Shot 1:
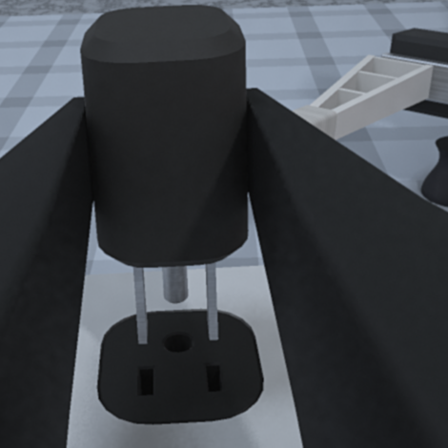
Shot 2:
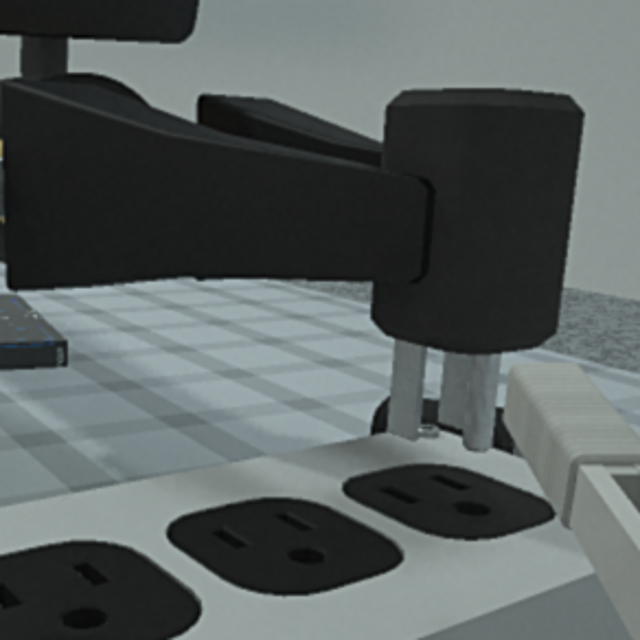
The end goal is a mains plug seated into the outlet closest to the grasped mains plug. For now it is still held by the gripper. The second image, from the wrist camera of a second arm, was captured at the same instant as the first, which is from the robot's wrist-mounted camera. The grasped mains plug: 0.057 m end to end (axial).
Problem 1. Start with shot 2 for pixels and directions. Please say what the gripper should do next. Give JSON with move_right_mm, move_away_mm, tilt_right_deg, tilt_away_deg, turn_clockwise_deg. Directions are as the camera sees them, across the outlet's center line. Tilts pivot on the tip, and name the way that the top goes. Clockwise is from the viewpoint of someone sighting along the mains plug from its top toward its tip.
{"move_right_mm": 0.3, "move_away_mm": -0.2, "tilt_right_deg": 0, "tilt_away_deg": 0, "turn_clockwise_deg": 0}
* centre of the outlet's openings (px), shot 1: (179, 360)
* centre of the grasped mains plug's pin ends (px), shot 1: (177, 315)
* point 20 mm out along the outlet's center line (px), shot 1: (174, 271)
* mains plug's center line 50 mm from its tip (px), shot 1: (163, 62)
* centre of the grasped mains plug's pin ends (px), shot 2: (450, 439)
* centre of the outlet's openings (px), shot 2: (446, 497)
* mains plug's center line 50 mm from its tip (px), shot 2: (479, 139)
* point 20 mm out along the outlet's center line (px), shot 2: (457, 387)
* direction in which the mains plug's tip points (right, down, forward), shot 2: [-0.04, 0.97, 0.26]
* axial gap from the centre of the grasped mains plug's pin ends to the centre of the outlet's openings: 11 mm
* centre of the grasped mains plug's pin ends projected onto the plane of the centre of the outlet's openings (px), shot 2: (444, 496)
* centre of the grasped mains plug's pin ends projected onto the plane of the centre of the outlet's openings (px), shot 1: (179, 362)
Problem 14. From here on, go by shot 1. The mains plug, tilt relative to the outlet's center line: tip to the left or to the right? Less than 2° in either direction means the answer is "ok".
ok
